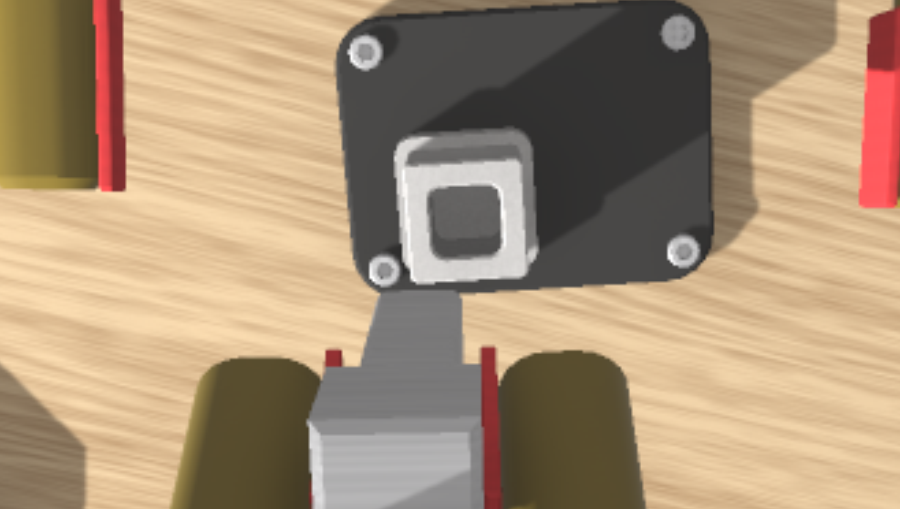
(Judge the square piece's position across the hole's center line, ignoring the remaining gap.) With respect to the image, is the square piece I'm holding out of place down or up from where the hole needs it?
down

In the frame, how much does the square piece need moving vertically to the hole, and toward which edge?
1 mm, toward the top edge

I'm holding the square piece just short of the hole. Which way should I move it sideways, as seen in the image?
Right.

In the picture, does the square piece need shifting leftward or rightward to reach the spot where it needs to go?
It needs shifting rightward.

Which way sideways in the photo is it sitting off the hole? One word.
left
